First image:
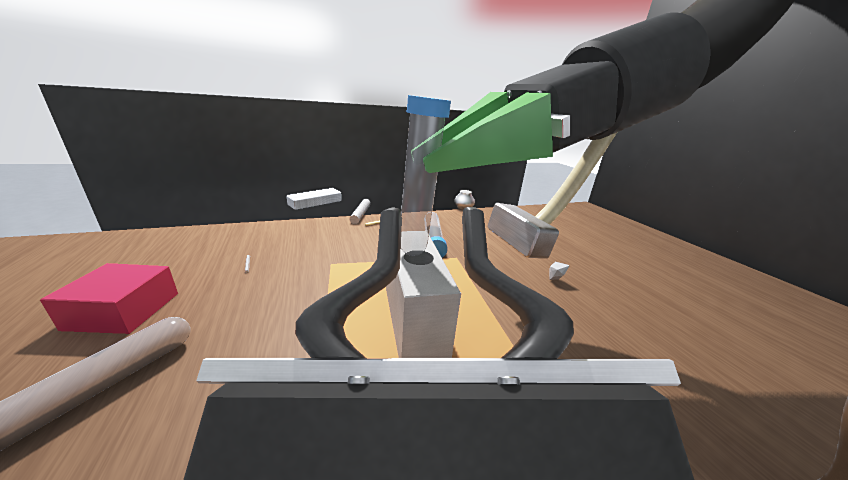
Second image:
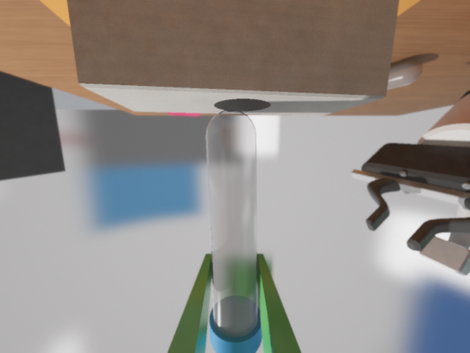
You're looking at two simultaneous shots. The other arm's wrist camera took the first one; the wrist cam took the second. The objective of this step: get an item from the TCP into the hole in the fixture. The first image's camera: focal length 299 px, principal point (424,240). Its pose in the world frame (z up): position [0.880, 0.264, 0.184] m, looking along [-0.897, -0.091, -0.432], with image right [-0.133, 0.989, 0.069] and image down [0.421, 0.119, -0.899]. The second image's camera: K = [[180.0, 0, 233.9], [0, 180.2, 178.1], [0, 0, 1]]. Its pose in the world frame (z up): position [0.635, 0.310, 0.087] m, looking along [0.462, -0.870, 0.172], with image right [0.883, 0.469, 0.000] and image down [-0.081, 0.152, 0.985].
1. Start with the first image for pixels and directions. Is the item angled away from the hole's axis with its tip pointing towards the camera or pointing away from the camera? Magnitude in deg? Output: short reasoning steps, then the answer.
If it were straight, the item would be seen about 62° from end-on
It's seen about 61° from end-on
Its rear end leans 62 - 61 = 1° towards the camera, so its tip points away from the camera
Final answer: 1° away

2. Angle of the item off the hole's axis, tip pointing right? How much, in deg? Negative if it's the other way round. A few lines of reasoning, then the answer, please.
Tip at (411,253)
50 mm back along its center line: (418,193)
If it were straight, that would be at (415,192)
The difference has a component of 3.4 px right
At about 1.39 px/mm, that's 3.4 / 1.39 = 2.4 mm
Its rear end leans asin(2.4 / 50) = 3° that way, so its tip points left
Final answer: -3

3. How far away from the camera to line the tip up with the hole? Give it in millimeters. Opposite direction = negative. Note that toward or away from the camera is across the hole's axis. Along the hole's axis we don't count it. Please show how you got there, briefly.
The first image: tip at (411,253), hole at (418,257)
The second image: tip at (230,110), hole at (242,105)
Let g be the gap along the axis, d the offset away from the first image's camera, and s the offset to the right in the first image
s ≈ -5.6 mm
In the first image it looks 2.4 mm out along the axis: 0.87 g + 0.48 d + 0.01 s = 2.4
In the second image it looks -5.1 mm across the axis (right is positive): -0.92 d + 0.39 s = -5.1
Solving: g = 1.1 mm, d = 3.2 mm
Final answer: -3.2
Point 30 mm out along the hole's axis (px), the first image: (421,221)
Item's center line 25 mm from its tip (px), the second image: (232,166)
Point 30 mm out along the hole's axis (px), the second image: (241,176)
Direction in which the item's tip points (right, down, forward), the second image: [-0.02, -0.99, -0.13]
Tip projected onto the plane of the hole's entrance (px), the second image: (230,108)
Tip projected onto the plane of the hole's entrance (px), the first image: (411,254)
